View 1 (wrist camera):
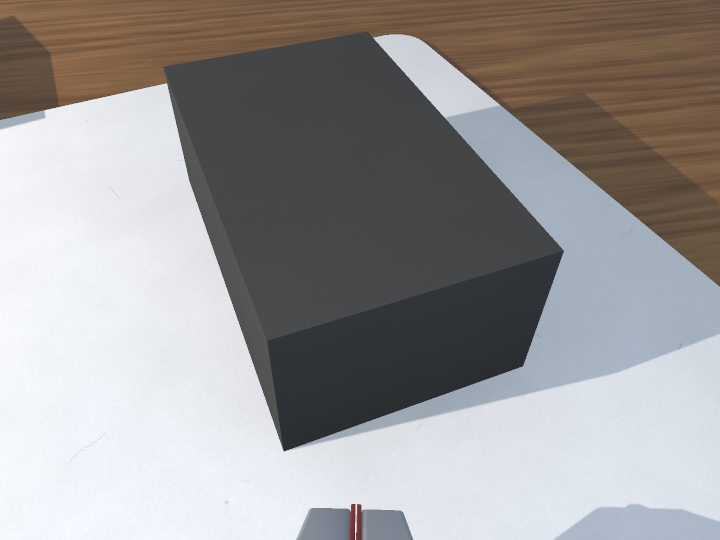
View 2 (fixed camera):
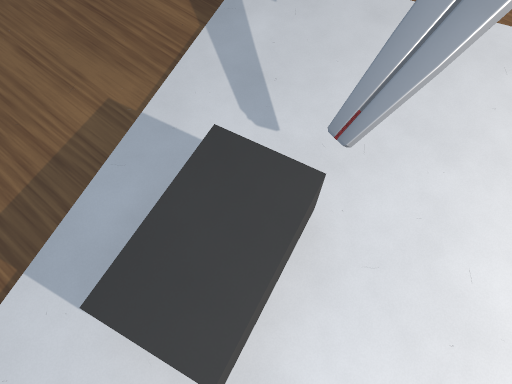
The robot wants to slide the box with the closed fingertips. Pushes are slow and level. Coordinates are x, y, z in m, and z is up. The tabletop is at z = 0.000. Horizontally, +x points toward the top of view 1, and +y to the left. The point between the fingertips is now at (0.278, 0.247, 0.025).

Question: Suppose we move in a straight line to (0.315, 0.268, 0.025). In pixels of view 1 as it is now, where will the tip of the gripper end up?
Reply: (248, 336)

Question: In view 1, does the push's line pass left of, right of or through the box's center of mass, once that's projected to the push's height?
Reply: Left of it

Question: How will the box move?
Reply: It slides, and turns clockwise by about 10° (seen from above).
